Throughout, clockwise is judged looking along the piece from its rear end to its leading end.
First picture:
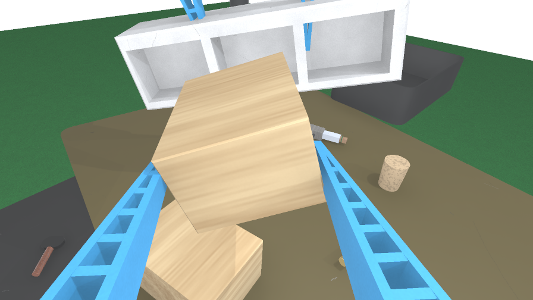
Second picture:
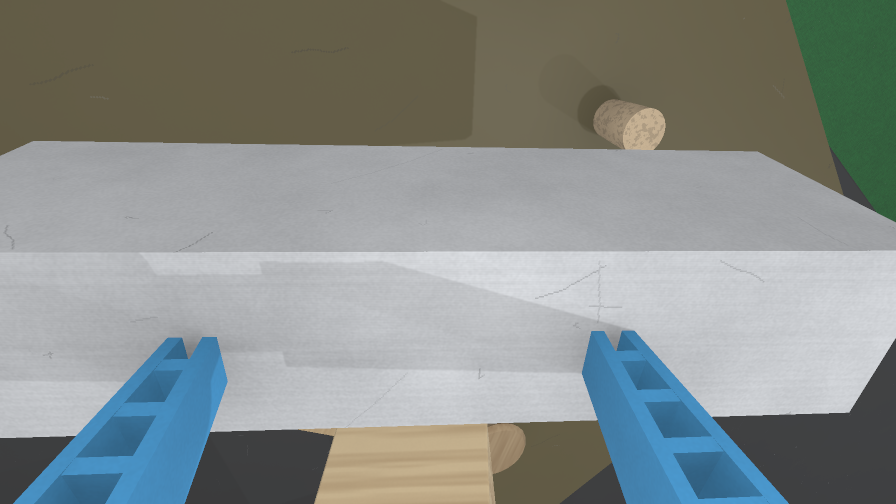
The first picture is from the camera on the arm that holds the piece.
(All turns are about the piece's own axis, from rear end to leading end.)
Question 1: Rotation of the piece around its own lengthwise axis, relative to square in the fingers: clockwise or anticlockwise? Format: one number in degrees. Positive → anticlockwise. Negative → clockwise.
17
